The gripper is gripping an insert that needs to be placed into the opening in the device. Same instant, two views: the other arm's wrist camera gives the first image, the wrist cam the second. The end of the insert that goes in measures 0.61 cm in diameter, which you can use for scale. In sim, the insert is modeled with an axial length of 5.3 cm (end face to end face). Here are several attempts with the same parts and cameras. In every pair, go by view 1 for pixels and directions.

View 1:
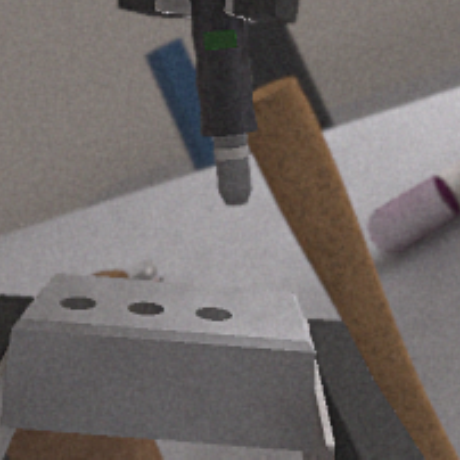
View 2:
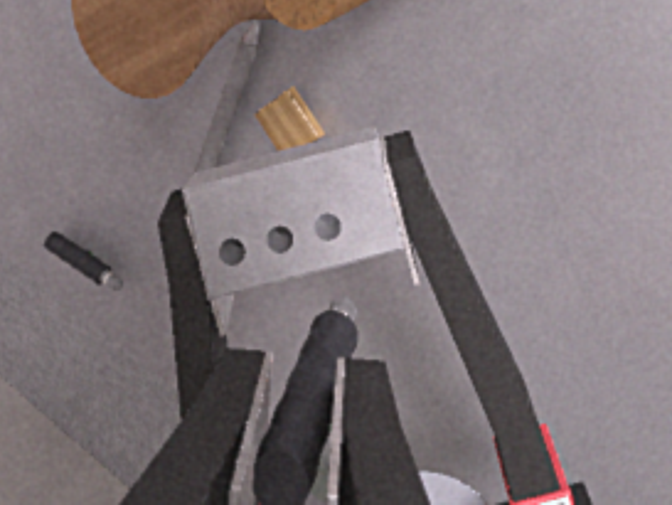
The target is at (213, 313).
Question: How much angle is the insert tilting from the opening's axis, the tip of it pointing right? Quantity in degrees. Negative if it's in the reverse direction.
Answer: +10
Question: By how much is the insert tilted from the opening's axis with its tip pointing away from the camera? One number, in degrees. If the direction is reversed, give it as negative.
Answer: +1

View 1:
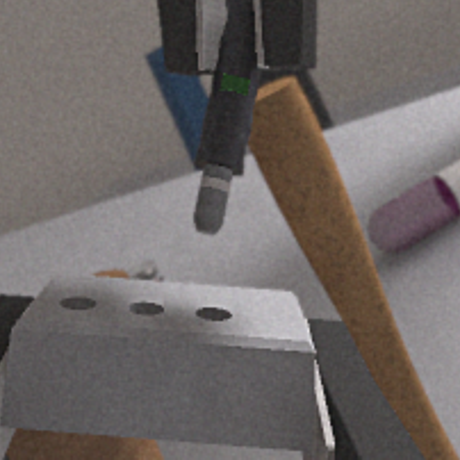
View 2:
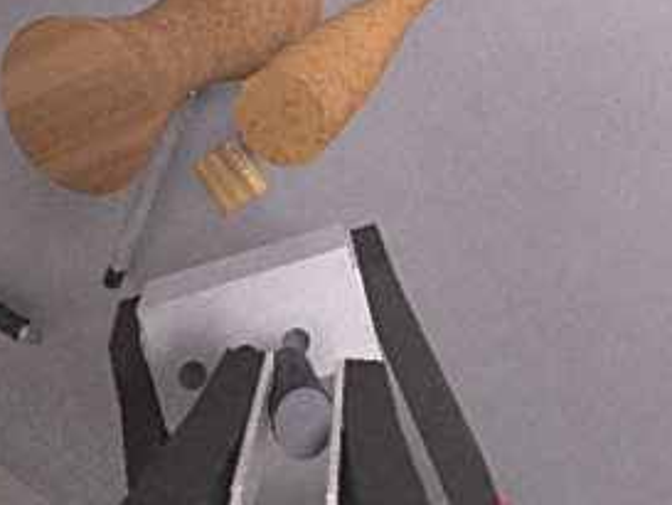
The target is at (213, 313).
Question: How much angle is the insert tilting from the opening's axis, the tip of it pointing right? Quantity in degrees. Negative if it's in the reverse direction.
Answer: -8
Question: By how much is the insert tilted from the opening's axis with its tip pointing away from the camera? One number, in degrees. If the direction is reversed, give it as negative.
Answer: -20

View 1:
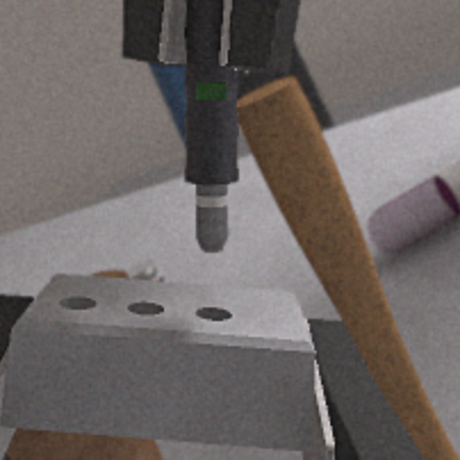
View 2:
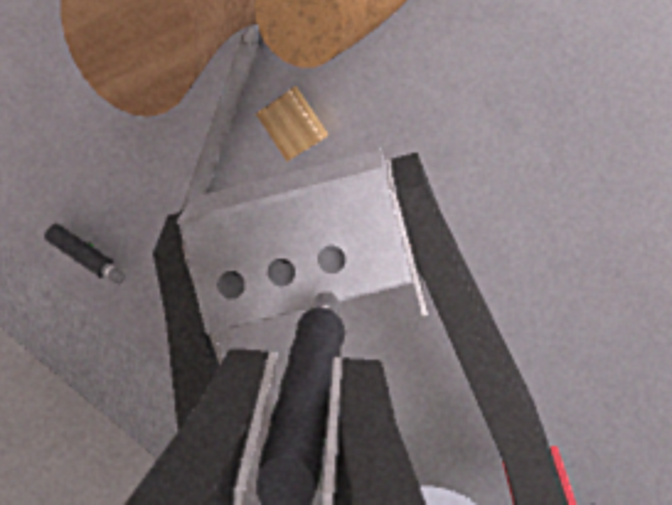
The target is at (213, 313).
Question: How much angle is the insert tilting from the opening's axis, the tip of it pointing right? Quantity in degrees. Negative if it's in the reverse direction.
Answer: +4
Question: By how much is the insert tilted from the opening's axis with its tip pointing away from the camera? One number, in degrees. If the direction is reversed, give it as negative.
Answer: +1
